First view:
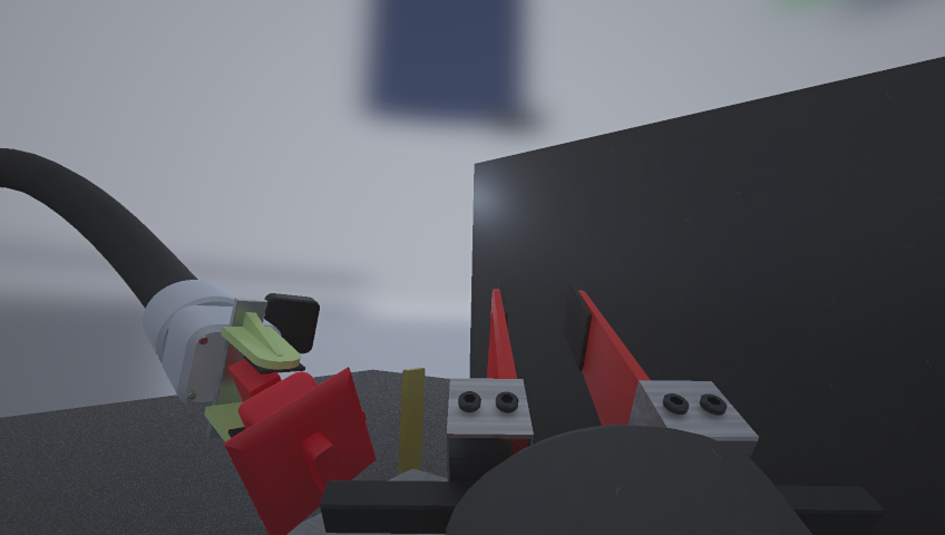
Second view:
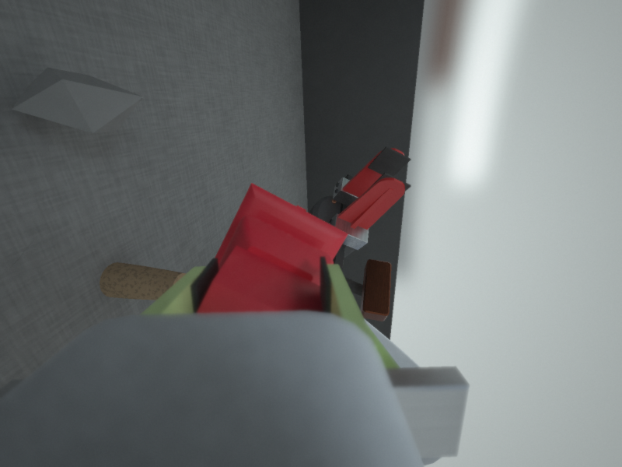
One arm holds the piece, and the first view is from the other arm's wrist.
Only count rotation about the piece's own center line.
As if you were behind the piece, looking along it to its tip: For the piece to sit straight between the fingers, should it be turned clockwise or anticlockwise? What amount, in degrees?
Anticlockwise, 29°
